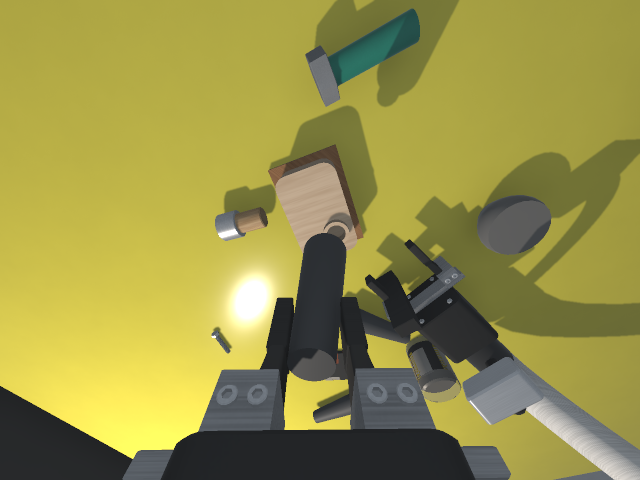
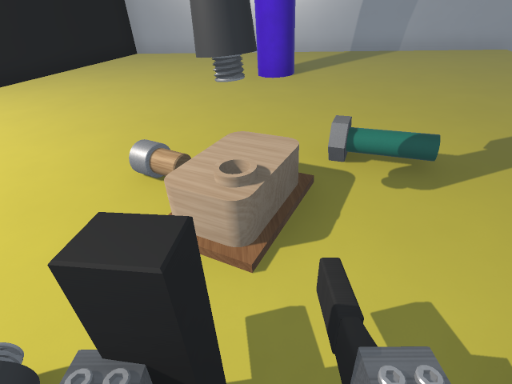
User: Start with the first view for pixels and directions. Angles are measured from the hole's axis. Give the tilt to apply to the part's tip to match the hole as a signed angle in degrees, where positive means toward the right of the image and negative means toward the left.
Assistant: -4°

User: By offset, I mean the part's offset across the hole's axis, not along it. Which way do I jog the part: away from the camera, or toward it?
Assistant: away

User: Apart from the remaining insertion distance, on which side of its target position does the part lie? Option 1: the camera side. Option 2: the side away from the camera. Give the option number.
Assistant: 1

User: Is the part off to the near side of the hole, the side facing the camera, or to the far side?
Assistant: near

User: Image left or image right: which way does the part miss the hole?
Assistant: Image left

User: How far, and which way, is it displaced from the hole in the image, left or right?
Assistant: 9 mm left

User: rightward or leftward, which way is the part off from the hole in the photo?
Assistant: leftward
